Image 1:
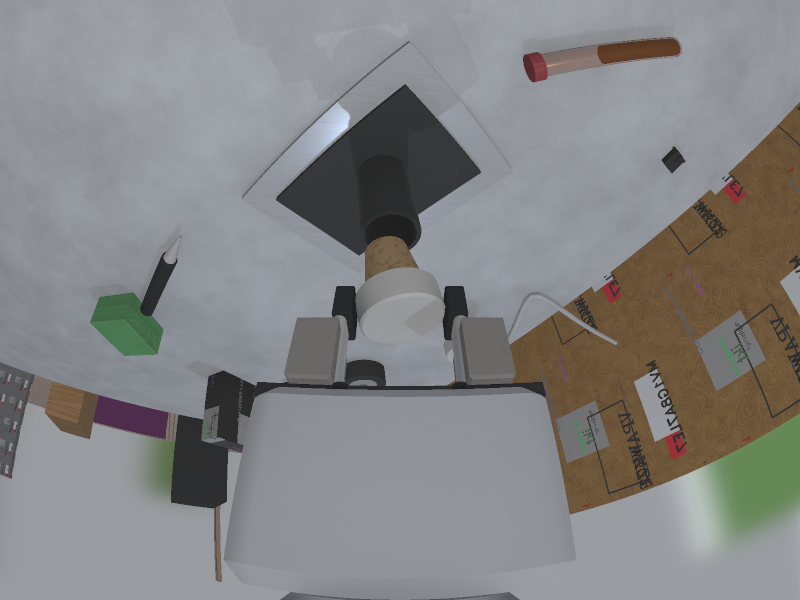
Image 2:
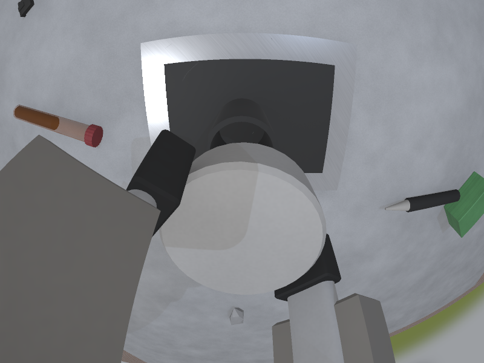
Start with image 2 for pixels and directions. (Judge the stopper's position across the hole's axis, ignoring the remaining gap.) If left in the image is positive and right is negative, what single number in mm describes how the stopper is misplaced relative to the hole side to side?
-2.1 mm
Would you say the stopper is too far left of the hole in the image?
No
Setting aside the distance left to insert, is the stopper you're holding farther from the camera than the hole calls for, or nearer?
Farther
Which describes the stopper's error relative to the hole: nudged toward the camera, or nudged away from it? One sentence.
It's nudged away from the camera.
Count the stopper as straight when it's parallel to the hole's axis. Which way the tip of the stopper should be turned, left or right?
It should be turned to the left.
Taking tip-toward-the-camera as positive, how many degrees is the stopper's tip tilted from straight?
-4.0 degrees
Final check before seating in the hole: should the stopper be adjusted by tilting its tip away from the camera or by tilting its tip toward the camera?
It should be adjusted by tilting its tip 4.0° toward the camera.
